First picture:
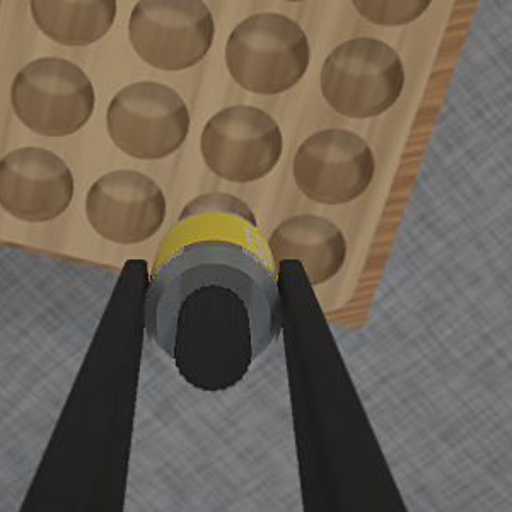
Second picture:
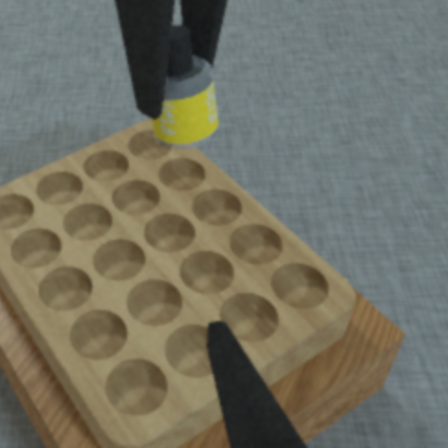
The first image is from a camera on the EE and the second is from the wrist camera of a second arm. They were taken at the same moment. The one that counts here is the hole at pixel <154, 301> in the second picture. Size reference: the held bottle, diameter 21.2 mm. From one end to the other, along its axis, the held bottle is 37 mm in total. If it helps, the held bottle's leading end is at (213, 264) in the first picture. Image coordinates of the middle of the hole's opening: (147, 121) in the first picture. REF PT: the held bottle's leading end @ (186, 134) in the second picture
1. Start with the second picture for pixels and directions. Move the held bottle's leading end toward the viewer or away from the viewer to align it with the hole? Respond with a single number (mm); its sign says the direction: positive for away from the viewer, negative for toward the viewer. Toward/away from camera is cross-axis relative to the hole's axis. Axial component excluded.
-13.1
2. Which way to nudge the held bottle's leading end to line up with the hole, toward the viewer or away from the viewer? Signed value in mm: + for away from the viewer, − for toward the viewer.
-13.1
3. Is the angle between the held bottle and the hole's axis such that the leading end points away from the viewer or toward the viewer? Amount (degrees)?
Toward, 7°
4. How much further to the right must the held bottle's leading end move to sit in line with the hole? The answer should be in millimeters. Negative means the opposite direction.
-11.8
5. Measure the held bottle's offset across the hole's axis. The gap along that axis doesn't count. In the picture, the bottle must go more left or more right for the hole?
More left
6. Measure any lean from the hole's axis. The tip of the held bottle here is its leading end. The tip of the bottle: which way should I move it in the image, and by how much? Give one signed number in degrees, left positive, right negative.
8°
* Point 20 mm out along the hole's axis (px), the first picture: (141, 148)
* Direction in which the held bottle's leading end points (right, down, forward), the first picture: [0.00, -0.09, 1.00]
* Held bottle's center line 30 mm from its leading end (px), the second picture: (174, 53)
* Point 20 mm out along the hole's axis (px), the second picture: (153, 270)
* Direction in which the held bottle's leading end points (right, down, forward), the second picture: [0.21, 0.79, 0.58]
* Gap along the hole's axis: 76.1 mm
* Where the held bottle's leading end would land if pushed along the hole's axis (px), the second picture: (184, 275)
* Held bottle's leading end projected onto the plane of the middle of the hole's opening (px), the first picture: (213, 123)
